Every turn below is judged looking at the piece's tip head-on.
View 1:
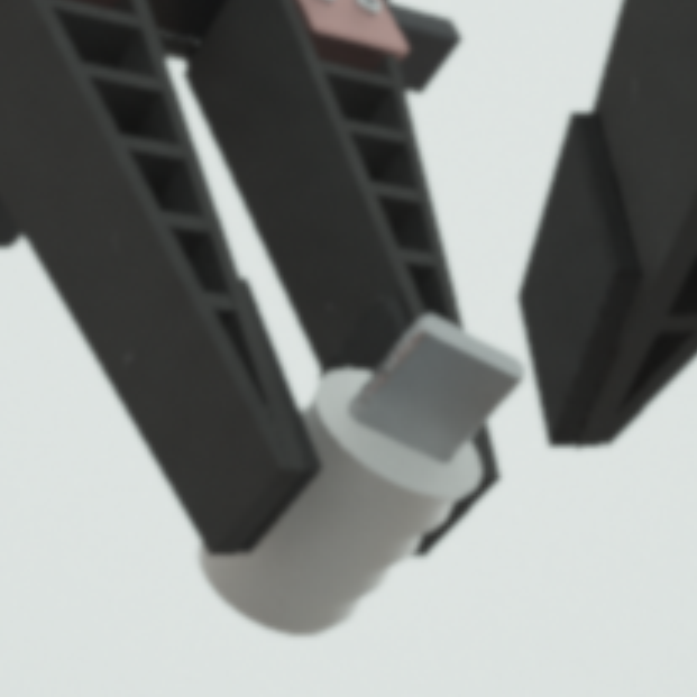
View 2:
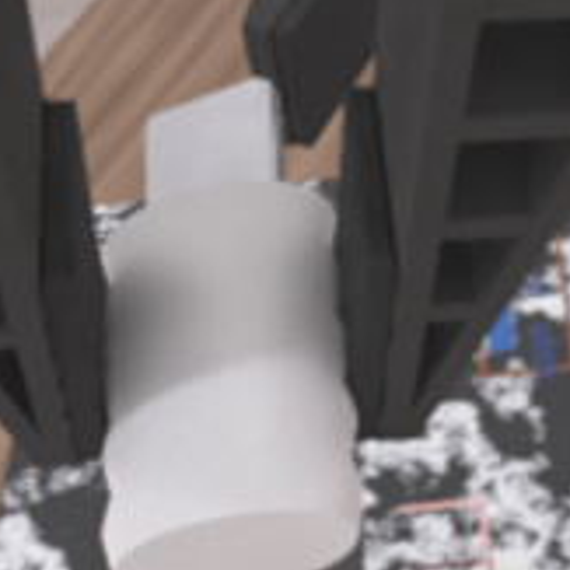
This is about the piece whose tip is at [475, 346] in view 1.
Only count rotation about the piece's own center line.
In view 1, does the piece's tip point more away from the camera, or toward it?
toward
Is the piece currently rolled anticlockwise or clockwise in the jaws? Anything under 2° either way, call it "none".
clockwise
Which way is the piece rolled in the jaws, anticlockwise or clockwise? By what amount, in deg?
clockwise, 27°
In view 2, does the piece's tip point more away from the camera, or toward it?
away
